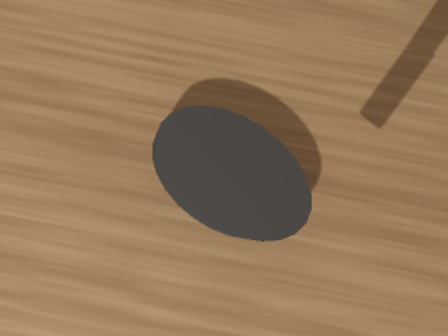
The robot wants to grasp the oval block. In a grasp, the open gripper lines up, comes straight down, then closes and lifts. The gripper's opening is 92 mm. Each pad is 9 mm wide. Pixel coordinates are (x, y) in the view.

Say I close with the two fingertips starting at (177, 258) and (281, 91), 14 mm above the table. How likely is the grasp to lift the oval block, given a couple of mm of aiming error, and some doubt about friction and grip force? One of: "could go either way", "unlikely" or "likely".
likely
